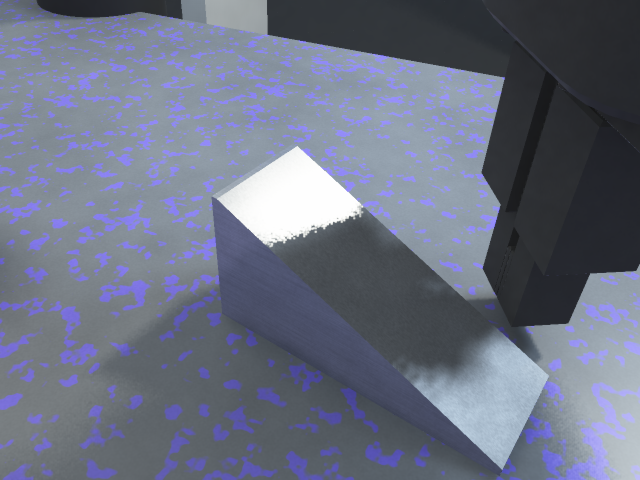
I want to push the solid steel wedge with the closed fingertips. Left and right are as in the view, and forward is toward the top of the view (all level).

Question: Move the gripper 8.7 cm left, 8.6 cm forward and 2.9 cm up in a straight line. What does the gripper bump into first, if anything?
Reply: Nothing
